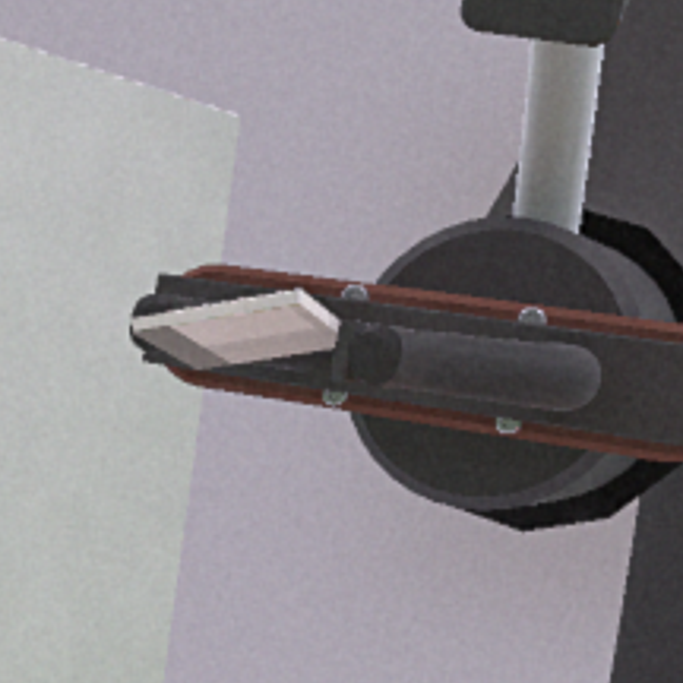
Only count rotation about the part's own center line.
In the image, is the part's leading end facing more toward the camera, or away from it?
toward
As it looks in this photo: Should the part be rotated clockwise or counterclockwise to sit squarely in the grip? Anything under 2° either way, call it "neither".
clockwise
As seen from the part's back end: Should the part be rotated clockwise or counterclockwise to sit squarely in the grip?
counterclockwise
